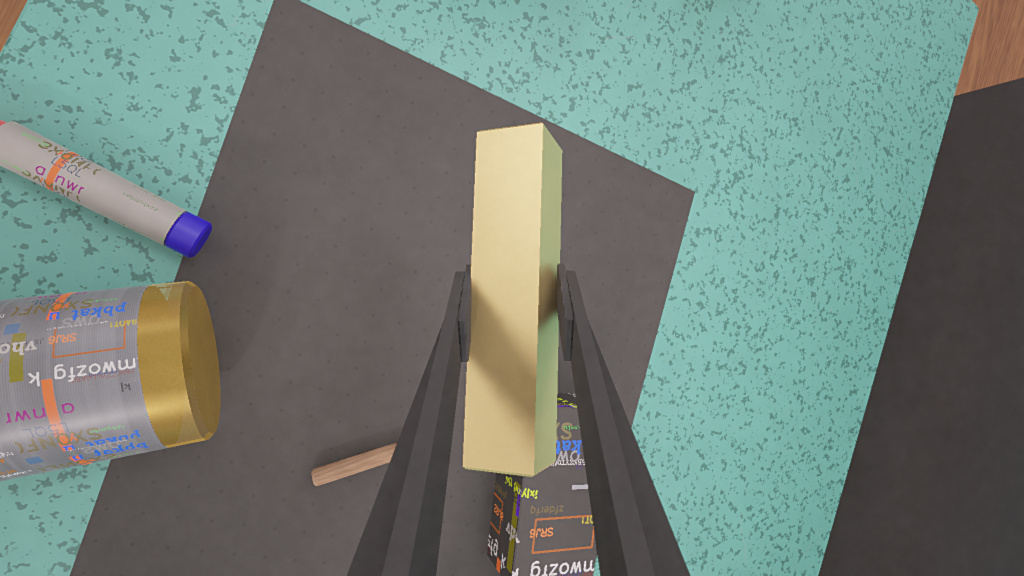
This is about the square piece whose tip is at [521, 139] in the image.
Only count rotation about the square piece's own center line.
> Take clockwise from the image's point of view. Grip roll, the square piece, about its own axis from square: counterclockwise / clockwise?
counterclockwise
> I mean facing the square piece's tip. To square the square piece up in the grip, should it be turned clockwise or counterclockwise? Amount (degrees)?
20.5° counterclockwise
